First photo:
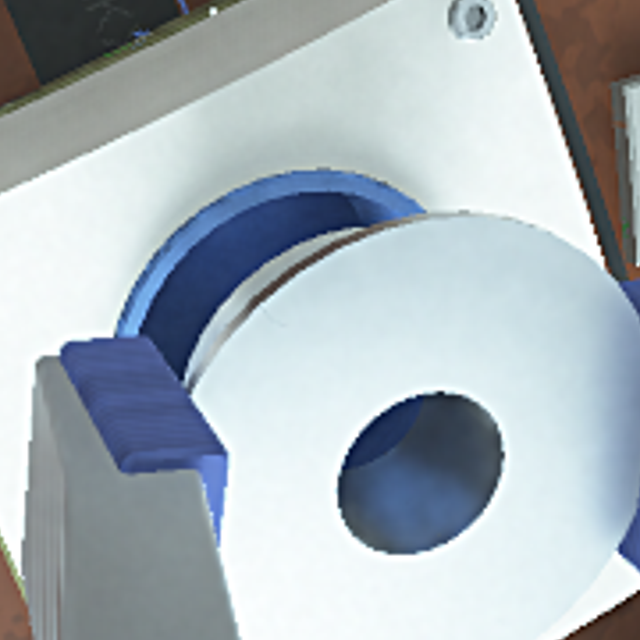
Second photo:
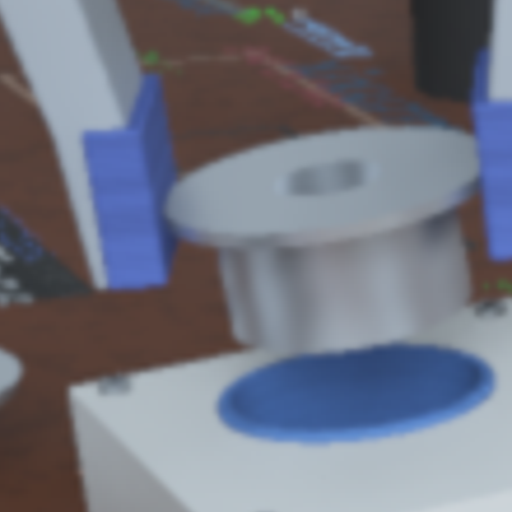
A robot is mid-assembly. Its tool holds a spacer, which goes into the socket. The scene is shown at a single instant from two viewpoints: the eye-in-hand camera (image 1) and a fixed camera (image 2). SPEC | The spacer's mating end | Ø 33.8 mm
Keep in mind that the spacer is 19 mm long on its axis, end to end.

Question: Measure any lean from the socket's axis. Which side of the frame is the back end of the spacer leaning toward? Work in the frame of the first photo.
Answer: Left

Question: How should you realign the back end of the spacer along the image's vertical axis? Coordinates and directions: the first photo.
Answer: Tilt it up

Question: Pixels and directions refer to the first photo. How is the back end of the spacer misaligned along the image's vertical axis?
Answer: Tilted down
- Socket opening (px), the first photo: (300, 362)
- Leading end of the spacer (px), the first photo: (351, 396)
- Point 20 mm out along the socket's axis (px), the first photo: (375, 427)
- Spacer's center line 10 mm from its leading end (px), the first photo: (385, 435)
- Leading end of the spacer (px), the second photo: (353, 309)
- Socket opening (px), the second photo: (356, 386)
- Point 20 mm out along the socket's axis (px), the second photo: (338, 251)
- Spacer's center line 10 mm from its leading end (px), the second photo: (340, 242)
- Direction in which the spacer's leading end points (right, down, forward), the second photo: [0.11, 0.90, 0.43]
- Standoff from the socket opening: 11 mm
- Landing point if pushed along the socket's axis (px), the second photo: (363, 385)
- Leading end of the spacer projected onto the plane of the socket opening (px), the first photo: (309, 361)

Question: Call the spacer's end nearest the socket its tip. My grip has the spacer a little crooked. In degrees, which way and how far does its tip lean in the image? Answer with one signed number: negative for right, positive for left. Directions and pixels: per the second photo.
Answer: -3°

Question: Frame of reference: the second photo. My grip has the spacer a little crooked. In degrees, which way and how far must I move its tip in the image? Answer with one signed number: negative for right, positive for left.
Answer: 3°
